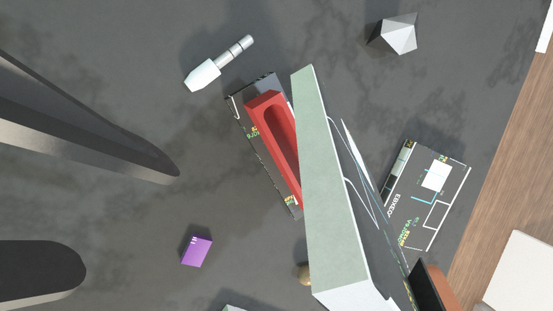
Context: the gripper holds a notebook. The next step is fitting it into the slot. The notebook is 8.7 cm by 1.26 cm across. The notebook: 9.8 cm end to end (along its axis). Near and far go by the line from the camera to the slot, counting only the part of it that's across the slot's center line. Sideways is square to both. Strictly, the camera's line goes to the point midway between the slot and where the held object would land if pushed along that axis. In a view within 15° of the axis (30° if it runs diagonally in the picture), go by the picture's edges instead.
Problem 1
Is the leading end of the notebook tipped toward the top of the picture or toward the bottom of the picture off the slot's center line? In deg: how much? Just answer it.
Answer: 28 degrees up
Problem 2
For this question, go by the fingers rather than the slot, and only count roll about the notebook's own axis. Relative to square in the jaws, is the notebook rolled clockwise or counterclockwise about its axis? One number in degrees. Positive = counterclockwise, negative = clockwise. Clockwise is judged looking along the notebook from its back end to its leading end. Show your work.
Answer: Across its leading end, its midline runs from [328, 141] to [348, 132]
Square in the fingers, that would run from [327, 137] to [349, 137]
So it's rolled about 31° counterclockwise
Answer: 31
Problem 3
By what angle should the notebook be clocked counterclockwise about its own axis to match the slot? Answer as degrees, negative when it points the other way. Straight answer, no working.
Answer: -7
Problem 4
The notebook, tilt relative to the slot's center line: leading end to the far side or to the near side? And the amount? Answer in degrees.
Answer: 4 degrees to the far side
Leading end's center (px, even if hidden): [338, 137]
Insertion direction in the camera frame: [-0.33, -0.29, 0.90]
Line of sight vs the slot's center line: 31 degrees
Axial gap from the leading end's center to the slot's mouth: 34.0 mm
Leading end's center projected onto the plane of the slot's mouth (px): [310, 125]
